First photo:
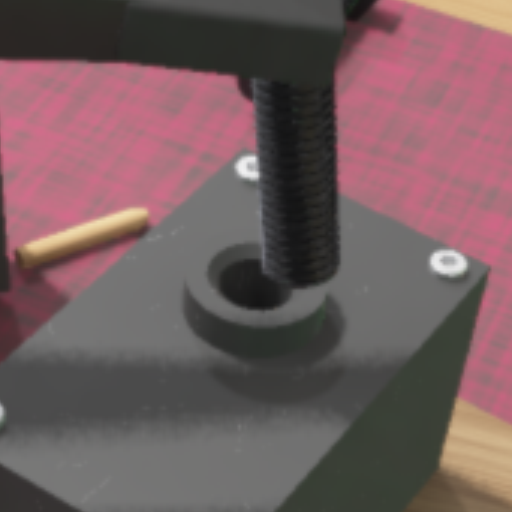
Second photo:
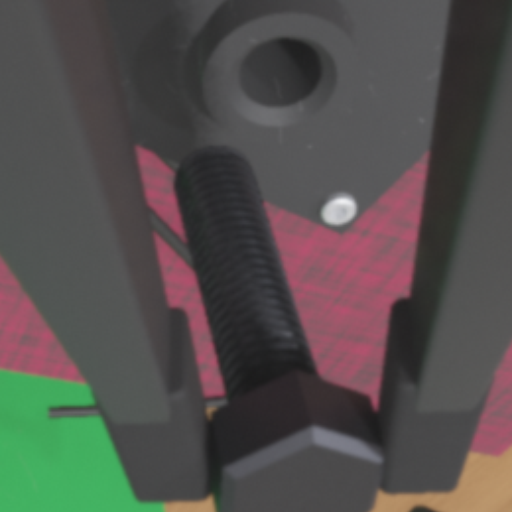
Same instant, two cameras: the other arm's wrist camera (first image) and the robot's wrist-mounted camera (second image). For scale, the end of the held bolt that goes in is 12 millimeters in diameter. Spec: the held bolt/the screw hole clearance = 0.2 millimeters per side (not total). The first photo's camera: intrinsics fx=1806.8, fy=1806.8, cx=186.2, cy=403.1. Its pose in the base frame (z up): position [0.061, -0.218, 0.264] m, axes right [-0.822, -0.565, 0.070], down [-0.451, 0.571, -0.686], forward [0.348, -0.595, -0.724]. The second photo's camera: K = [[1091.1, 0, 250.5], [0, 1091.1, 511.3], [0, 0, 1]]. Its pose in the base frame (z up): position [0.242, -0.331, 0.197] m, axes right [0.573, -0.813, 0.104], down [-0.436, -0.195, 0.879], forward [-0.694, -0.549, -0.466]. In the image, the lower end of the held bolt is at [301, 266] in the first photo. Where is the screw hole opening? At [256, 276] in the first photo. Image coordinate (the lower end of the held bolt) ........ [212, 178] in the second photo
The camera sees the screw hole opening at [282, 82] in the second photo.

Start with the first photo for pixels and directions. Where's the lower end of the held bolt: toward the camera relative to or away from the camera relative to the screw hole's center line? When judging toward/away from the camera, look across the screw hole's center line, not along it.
toward

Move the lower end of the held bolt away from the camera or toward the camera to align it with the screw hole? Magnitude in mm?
away, 10.5 mm

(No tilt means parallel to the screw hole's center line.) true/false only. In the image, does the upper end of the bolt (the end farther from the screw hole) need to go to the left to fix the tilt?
false

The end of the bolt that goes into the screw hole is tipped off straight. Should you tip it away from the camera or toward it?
away

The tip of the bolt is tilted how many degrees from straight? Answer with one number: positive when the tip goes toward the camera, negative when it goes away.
+4°

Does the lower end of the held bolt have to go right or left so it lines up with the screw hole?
left

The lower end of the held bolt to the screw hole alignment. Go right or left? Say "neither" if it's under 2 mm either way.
left
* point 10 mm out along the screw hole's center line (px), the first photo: [263, 229]
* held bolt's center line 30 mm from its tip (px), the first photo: [294, 96]
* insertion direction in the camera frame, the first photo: [-0.07, 0.69, 0.72]
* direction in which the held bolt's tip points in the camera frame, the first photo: [0.08, 0.75, 0.66]
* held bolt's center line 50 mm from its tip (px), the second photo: [288, 440]
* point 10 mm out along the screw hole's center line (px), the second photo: [290, 132]
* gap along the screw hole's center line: 12.7 mm
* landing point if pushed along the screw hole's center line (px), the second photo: [205, 116]
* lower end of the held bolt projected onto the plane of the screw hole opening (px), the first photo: [292, 326]

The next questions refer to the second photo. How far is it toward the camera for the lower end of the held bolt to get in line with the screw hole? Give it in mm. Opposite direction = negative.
3.8

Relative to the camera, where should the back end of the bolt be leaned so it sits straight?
Away from the camera

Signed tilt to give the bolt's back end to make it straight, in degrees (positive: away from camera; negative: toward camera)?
+8°

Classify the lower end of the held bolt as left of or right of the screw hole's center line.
left

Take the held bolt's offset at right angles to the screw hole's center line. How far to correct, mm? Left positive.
-11.8 mm
